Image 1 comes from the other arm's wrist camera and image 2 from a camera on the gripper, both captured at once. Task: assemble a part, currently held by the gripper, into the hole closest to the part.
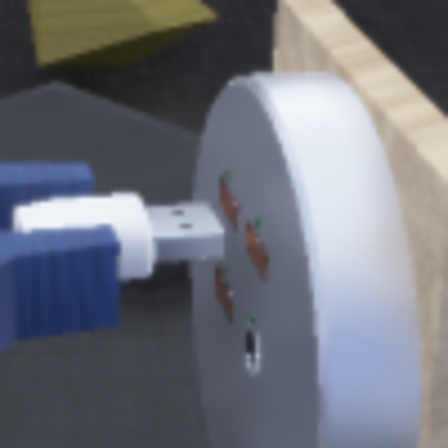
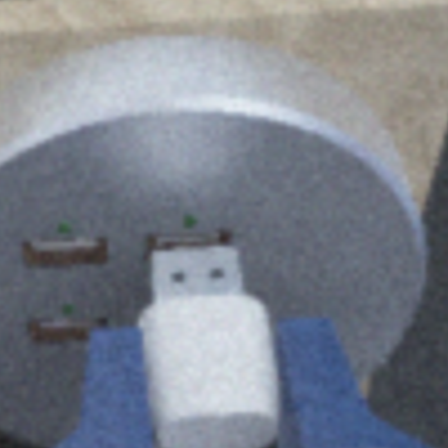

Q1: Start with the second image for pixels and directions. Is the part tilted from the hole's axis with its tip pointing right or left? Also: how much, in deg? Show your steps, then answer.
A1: Tip at x=192, y=258
30 mm back along its center line: x=216, y=423
If it were straight, that would be at x=215, y=422
The difference has a component of 0.3 px right
At about 7.94 px/mm, that's 0.3 / 7.94 = 0.0 mm
Its back end leans asin(0.0 / 30) = 0° that way
Answer: 0°
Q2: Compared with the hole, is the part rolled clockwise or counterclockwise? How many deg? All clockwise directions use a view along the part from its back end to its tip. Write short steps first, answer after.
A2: Across its tip, its midline runs from x=151, y=261 to x=234, y=255
Matched to the hole, that would run from x=151, y=260 to x=234, y=256
So it's rolled about 1° counterclockwise
Answer: counterclockwise, 1°
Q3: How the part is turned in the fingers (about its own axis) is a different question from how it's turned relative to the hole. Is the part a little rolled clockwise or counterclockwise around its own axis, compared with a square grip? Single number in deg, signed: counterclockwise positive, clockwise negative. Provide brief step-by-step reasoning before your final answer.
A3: Across its tip, its midline runs from x=151, y=261 to x=234, y=255
Square in the fingers, that would run from x=151, y=261 to x=234, y=255
So it's rolled about 0°
Answer: 0
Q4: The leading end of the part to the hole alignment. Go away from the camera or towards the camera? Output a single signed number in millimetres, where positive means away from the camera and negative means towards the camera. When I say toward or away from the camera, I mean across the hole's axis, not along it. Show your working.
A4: The second image: tip at x=192, y=258, hole at x=187, y=246
The first image: tip at x=215, y=229, hole at x=256, y=251
Let g be the gap along the axis, d the offset away from the second image's camera, and s the offset to the right in the second image
s ≈ 0.4 mm
In the second image it looks 1.8 mm out along the axis: 0.7 g + 0.72 d = 1.8
In the first image it looks -4.0 mm across the axis (down is positive): 0.95 d + 0.32 s = -4.0
Solving: g = 7.0 mm, d = -4.3 mm
Answer: 4.3
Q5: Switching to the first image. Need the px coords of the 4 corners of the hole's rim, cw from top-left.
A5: x=248, y=221, x=267, y=254, x=266, y=281, x=246, y=247
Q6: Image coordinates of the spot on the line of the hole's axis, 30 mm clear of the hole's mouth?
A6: x=76, y=264
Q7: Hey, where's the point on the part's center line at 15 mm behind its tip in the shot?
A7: x=125, y=236
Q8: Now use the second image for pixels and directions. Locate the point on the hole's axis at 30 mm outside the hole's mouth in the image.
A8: x=209, y=399
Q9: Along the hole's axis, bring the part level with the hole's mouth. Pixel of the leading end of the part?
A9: x=188, y=225
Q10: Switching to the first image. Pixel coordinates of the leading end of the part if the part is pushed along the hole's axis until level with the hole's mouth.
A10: x=258, y=226
